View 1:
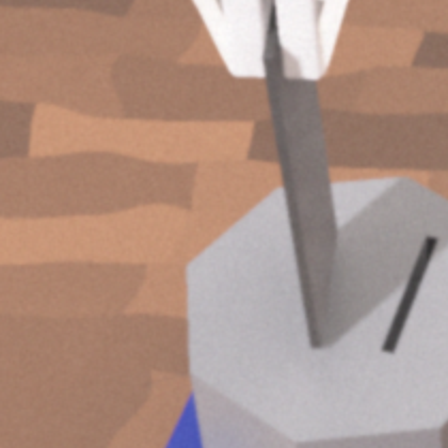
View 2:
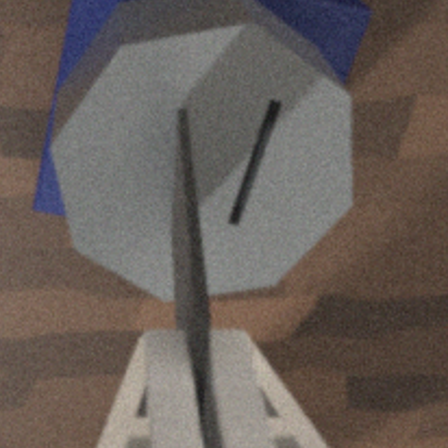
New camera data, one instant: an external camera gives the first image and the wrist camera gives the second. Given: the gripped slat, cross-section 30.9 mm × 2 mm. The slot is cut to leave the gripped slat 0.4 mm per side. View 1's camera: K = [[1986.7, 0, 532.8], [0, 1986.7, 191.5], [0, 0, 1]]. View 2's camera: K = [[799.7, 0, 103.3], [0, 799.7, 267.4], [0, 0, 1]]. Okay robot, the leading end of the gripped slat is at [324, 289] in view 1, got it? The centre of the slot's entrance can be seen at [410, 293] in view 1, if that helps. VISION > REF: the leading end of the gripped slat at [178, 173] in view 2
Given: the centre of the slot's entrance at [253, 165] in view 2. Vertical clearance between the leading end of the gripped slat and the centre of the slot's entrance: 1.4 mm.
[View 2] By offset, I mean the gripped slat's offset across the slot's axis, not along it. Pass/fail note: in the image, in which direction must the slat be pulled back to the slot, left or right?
Right
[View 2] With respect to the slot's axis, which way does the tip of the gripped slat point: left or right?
Right
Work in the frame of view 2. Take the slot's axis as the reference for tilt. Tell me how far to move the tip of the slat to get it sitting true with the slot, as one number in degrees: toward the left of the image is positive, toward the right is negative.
2°
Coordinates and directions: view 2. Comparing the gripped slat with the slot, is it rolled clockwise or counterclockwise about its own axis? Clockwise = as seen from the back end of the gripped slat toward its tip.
Counterclockwise
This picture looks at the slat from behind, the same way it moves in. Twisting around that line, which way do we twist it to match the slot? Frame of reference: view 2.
Clockwise.
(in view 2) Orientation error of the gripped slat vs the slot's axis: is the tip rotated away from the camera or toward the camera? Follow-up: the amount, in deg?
Away, 1°
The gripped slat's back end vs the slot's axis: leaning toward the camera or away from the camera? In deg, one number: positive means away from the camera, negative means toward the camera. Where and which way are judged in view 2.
-1
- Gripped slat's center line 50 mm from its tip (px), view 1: [296, 110]
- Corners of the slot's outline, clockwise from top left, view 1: [426, 235], [439, 238], [393, 353], [380, 350]
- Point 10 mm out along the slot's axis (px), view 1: [409, 260]
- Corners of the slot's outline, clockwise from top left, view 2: [270, 99], [282, 102], [238, 225], [227, 223]
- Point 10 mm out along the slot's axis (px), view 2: [261, 185]
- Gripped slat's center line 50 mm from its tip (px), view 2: [188, 298]
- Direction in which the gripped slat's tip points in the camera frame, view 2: [0.04, -0.54, 0.84]
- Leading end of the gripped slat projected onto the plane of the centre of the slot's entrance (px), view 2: [178, 170]
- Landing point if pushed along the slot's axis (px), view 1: [325, 294]
